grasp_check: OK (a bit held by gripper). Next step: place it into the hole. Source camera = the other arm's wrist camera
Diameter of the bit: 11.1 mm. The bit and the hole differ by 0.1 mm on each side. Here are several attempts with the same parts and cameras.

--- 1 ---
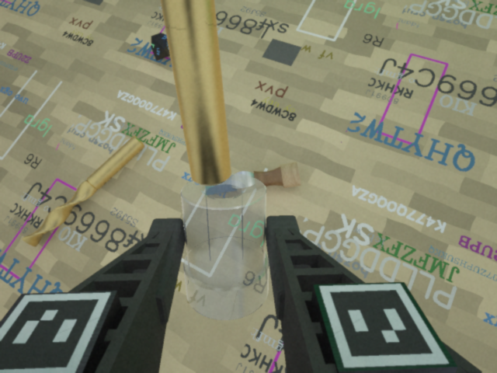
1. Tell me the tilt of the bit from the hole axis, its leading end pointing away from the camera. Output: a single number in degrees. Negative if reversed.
7
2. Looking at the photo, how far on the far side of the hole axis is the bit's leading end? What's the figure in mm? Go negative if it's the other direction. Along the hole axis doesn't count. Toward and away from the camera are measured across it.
-5.8
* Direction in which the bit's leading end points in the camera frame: [0.06, 0.86, 0.51]

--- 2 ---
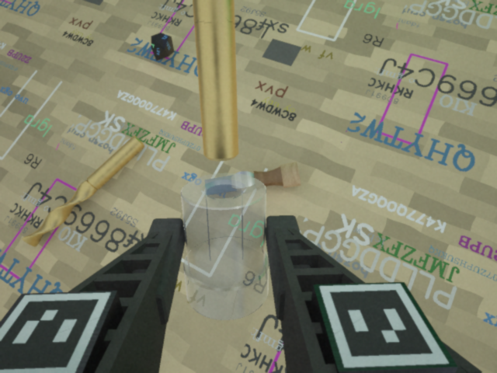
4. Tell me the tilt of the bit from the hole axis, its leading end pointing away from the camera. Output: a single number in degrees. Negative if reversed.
-2
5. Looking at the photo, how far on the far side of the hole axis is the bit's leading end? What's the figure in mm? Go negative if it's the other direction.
8.3
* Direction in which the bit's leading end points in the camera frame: [0.02, 0.93, 0.38]

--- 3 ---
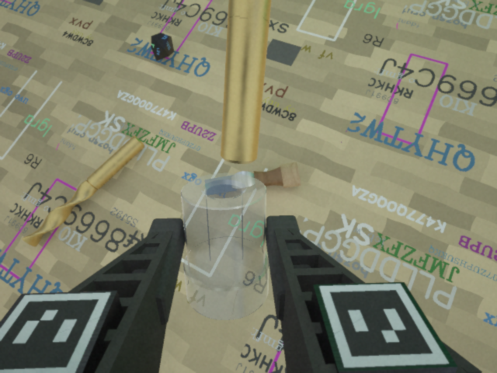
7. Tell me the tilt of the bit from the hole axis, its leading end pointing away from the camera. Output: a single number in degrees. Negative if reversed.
-5
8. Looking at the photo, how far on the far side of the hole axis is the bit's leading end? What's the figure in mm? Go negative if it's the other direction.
3.0
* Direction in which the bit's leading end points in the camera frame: [-0.08, 0.95, 0.32]

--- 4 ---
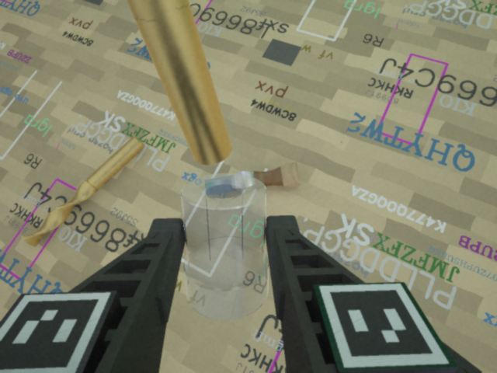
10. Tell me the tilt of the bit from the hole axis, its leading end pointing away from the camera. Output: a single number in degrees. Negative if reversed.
21
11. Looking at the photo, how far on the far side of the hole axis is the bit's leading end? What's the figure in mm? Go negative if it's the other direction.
-2.6
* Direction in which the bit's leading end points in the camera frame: [0.20, 0.68, 0.71]

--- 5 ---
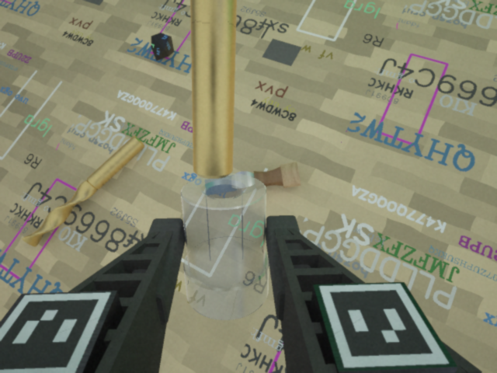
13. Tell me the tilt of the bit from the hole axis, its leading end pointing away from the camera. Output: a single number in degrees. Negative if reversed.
-5
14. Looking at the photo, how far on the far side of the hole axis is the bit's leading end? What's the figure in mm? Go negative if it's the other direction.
-3.9
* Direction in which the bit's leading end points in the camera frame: [-0.04, 0.95, 0.32]

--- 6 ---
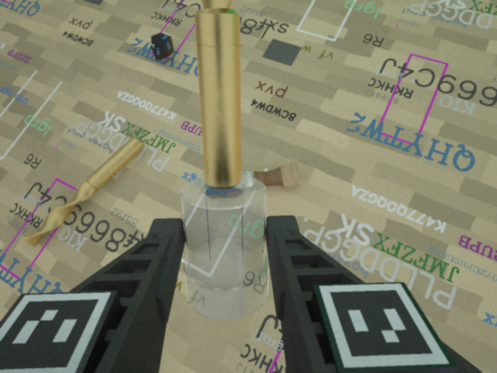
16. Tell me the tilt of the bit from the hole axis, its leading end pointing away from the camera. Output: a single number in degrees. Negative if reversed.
0
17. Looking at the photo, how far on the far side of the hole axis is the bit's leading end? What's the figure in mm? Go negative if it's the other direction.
0.0
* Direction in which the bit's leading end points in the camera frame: [0.00, 0.91, 0.41]

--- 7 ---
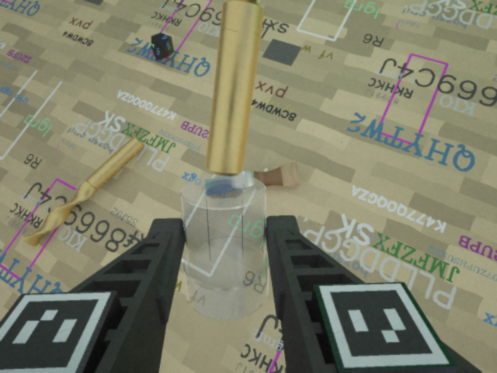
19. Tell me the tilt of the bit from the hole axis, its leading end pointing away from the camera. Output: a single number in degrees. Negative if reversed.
-10
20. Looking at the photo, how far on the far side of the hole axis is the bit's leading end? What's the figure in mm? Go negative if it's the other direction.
-0.1
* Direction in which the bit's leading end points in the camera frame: [-0.14, 0.96, 0.23]
